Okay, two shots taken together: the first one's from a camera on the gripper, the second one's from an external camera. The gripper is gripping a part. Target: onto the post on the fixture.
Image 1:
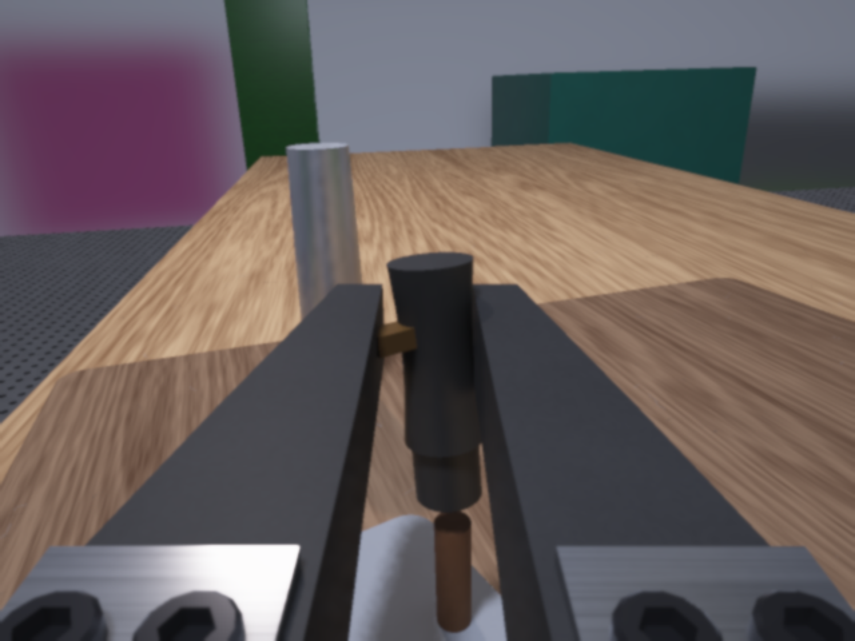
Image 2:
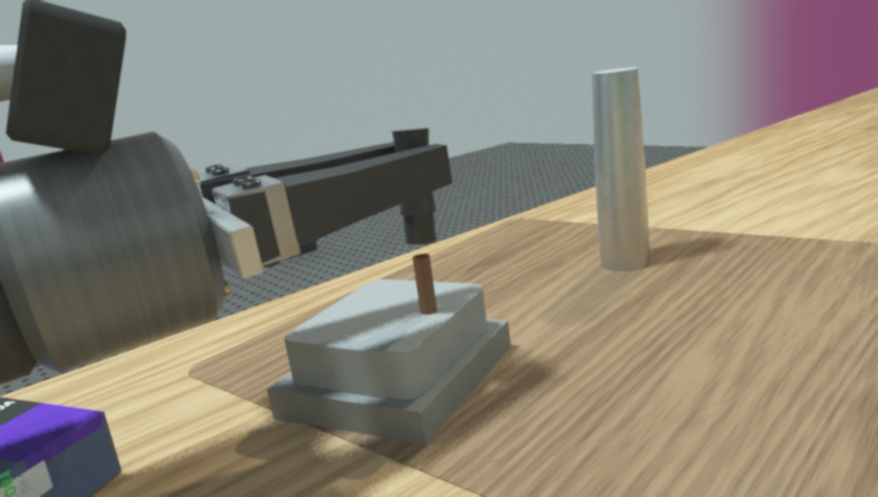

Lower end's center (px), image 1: [449, 494]
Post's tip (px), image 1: [452, 522]
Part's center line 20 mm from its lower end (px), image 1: [440, 387]
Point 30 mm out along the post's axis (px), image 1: [449, 366]
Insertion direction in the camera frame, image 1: [0.03, 0.93, 0.36]
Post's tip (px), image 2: [420, 256]
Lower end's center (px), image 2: [421, 242]
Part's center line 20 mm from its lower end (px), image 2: [416, 188]
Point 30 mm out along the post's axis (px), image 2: [409, 176]
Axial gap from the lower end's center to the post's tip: 0.005 m
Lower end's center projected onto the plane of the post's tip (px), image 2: [423, 255]
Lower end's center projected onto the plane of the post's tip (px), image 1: [449, 517]
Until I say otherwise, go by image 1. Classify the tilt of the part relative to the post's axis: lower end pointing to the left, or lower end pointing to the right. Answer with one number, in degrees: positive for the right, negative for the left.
3
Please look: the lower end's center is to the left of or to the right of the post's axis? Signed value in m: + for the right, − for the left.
0.000
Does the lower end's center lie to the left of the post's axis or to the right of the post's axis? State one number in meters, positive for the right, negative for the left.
0.000
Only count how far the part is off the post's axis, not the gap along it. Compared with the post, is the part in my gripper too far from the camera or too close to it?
It's too far from the camera.
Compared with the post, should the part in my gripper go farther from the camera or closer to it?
It should go closer to the camera.
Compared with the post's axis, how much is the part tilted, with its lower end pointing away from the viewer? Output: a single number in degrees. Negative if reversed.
-5
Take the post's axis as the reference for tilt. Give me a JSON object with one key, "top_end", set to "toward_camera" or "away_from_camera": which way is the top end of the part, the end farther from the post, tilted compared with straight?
{"top_end": "away_from_camera"}
